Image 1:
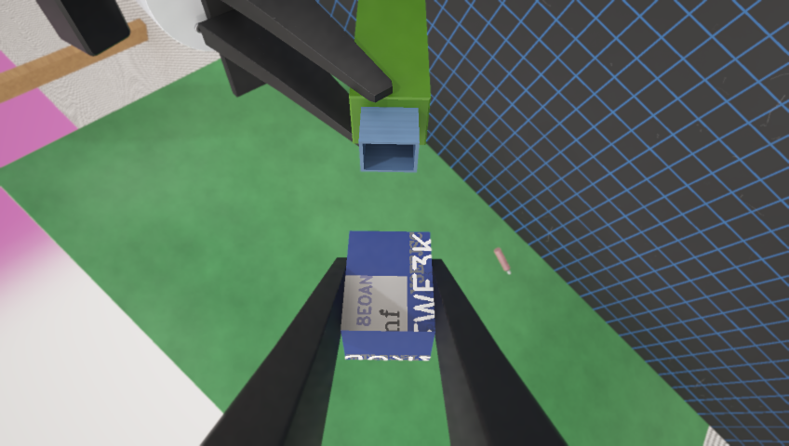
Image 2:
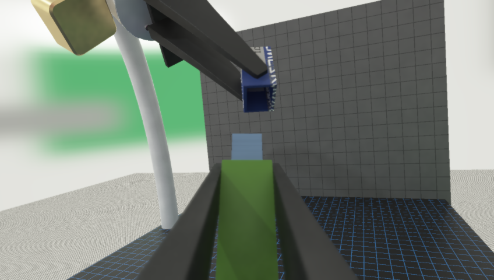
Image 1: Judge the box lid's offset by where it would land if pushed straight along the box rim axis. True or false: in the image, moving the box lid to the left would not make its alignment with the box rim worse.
True
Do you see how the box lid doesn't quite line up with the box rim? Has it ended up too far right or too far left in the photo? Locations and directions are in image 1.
It's ended up too far right.
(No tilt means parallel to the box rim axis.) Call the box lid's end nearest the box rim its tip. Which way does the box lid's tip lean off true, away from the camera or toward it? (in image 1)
Away
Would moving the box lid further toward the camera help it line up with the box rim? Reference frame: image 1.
Yes
